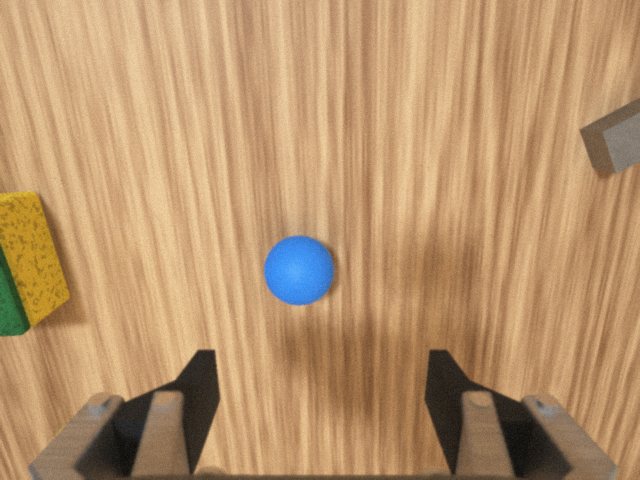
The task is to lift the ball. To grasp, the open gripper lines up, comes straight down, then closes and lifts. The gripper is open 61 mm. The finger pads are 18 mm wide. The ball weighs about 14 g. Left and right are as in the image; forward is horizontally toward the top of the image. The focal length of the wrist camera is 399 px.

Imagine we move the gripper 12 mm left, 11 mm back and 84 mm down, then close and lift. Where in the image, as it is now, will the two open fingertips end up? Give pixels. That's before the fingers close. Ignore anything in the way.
(236, 284) and (358, 283)

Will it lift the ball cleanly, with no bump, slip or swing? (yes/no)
yes

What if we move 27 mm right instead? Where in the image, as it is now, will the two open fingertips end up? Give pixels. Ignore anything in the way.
(310, 375) and (519, 375)
